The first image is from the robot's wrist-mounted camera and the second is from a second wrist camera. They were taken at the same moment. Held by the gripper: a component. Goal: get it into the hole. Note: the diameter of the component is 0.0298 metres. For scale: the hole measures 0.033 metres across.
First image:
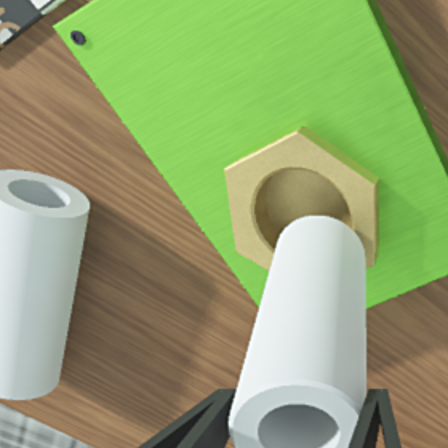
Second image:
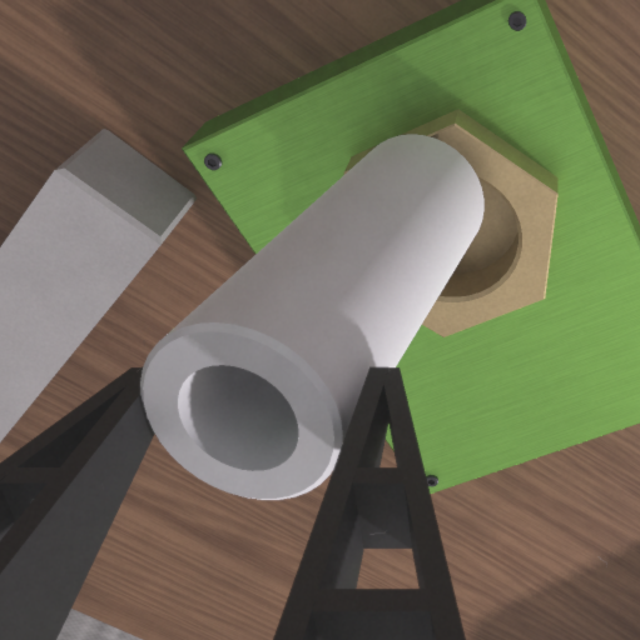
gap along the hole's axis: 3.7 mm
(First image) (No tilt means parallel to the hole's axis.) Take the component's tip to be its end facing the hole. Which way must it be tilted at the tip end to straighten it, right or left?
right
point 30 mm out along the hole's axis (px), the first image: (276, 252)
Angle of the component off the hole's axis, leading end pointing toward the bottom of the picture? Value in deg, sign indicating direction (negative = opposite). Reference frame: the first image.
-4
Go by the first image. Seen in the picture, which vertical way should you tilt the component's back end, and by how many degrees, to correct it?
Up, 4°
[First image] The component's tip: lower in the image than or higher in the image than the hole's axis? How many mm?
lower, 11.8 mm
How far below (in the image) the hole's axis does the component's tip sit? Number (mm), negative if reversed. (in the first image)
11.8
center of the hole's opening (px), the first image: (302, 219)
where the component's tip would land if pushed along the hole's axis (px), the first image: (324, 253)
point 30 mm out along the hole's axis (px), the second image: (435, 303)
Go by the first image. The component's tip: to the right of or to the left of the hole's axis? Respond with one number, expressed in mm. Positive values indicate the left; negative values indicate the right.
-5.5
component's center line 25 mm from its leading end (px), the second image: (385, 241)
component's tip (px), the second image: (419, 199)
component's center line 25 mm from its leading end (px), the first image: (317, 291)
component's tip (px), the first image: (321, 257)
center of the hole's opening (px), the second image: (448, 239)
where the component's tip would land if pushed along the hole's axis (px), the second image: (421, 192)
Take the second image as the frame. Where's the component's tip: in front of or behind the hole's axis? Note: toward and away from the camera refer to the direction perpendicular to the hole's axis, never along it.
in front
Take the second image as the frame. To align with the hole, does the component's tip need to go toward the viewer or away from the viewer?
away
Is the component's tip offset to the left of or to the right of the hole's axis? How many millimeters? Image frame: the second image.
left, 8.6 mm
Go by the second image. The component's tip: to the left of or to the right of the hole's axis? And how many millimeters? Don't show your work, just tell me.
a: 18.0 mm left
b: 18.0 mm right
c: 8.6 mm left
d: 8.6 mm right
c
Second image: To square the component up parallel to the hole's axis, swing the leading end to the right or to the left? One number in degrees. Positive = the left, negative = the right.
10
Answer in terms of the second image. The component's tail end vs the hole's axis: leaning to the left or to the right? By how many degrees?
left, 10°
